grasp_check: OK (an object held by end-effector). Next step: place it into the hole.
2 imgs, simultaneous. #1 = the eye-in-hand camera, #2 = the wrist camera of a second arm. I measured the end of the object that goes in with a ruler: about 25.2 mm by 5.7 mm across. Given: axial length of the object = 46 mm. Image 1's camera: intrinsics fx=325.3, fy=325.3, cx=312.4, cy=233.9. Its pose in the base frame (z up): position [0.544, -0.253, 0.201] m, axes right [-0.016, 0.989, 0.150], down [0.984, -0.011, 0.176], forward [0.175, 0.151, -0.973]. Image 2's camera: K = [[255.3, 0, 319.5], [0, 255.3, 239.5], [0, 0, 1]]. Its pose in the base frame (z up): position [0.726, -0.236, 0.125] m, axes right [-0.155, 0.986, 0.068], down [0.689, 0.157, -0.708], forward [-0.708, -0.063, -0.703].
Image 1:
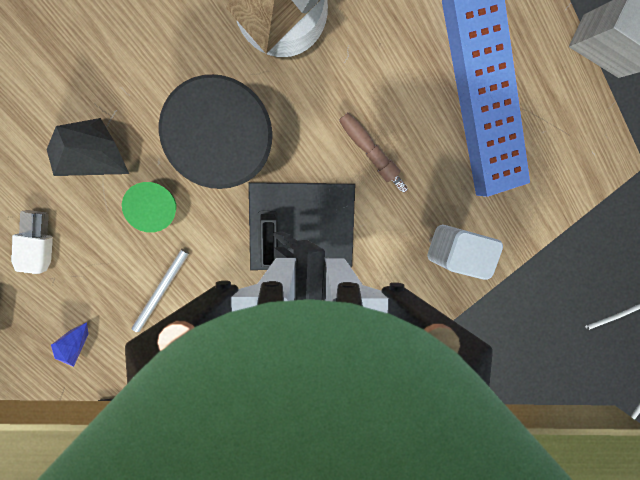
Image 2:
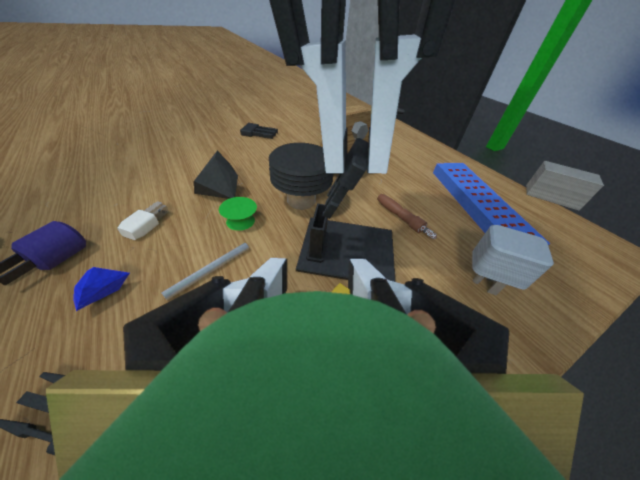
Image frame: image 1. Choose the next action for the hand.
Tilt the object's rear end 19 degrees left and 5 degrees toward the top of the picture, pivoting on its tip. Shift the object 5.2 mm left and 2.0 mm toward the top of the picture. Then guide it straight in.
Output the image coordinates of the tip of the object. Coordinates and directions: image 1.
(278, 251)
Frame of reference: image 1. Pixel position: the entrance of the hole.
(268, 243)
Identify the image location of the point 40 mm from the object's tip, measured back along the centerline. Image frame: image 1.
(310, 275)
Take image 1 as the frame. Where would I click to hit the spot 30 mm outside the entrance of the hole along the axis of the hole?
(269, 255)
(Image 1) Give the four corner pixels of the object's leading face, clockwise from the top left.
(273, 232), (283, 231), (282, 269), (273, 270)
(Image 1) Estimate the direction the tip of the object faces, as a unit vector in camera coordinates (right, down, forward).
[-0.47, -0.25, 0.85]
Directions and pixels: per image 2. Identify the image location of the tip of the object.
(328, 206)
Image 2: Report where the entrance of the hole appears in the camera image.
(320, 215)
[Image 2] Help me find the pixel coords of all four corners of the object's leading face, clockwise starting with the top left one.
(327, 193), (334, 197), (330, 219), (322, 215)
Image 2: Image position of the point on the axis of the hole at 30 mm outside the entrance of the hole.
(323, 179)
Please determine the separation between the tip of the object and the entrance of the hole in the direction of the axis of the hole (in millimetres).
11.2 mm
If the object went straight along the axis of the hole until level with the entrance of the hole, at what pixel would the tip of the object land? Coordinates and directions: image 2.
(327, 218)
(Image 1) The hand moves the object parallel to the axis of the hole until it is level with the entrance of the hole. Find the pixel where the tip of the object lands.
(277, 246)
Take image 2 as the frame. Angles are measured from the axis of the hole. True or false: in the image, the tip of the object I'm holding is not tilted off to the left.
False
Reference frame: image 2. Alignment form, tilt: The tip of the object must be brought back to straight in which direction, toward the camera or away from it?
The tip must be brought back 7° toward the camera.
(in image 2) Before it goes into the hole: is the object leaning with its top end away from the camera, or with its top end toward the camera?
toward
